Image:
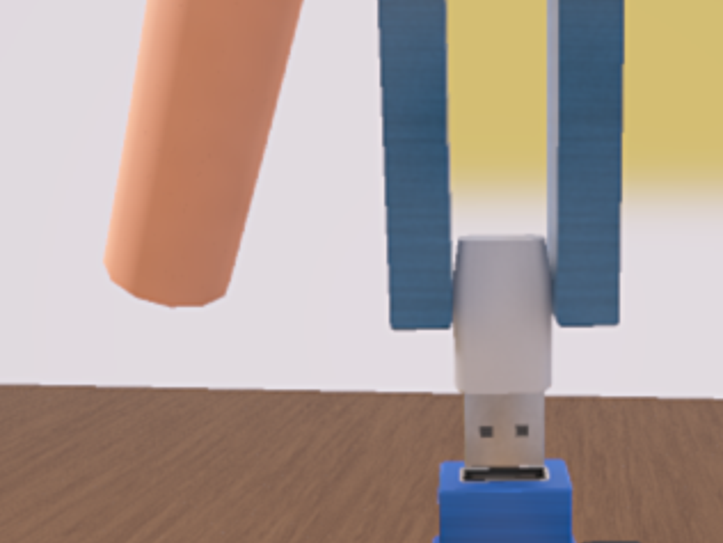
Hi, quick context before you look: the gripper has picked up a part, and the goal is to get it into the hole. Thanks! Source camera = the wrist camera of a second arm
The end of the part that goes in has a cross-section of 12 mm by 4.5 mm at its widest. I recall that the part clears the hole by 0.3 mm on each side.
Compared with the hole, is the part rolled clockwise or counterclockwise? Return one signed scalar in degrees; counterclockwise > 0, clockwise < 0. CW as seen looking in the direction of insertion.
0
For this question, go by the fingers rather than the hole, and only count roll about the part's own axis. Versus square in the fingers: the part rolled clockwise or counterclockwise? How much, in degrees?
0°
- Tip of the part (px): [503, 462]
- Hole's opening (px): [504, 474]
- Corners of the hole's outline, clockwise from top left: [462, 468], [543, 467], [546, 479], [462, 481]
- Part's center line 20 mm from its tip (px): [502, 334]
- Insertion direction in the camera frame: [0.02, 0.98, 0.21]
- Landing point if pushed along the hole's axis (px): [504, 474]
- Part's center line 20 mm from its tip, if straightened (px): [502, 334]
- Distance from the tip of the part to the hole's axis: 0 mm
